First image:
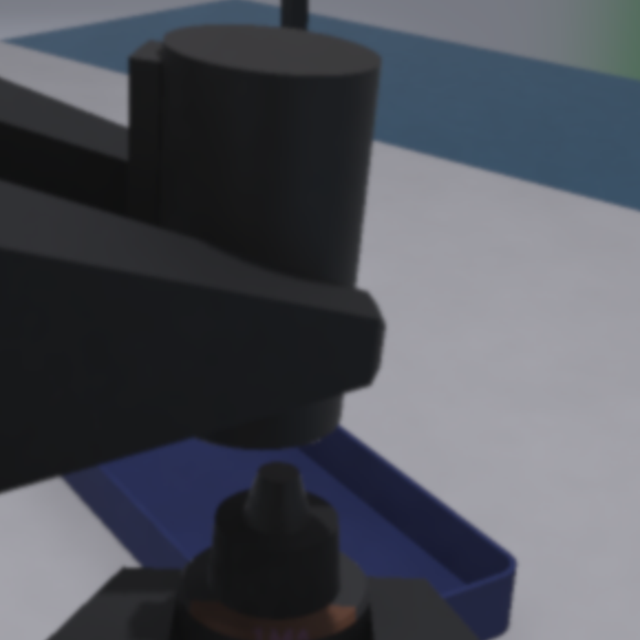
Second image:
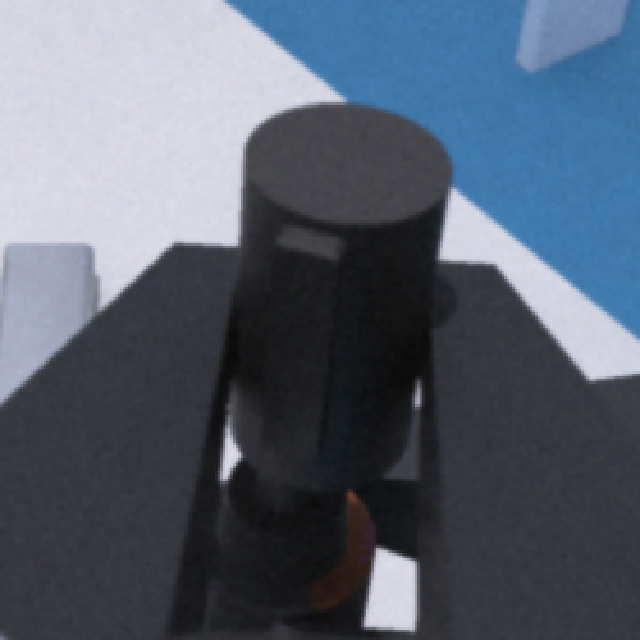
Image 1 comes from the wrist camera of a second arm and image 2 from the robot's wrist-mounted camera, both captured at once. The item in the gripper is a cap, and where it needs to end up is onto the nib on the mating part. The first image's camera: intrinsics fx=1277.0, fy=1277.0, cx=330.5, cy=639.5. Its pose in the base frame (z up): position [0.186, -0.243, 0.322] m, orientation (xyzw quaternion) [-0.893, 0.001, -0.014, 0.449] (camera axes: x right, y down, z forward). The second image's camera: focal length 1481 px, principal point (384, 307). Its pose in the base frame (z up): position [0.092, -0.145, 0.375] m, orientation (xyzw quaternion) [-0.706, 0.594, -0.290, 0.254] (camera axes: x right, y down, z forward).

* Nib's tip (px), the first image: (278, 471)
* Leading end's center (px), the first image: (249, 408)
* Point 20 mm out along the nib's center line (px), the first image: (286, 266)
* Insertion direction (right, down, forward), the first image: [-0.06, 0.80, 0.59]
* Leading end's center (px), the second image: (319, 426)
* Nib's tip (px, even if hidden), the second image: (291, 454)
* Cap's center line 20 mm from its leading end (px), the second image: (338, 258)
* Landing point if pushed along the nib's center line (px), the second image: (313, 480)
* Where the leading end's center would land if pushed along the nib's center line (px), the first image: (247, 484)
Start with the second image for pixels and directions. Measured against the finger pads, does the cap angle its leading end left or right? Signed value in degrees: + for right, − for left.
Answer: -2
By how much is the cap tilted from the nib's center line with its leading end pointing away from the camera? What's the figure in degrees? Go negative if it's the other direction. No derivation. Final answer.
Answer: -2
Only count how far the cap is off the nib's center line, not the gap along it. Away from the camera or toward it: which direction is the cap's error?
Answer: Toward the camera.
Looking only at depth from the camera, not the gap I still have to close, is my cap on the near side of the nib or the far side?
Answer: It's on the near side.
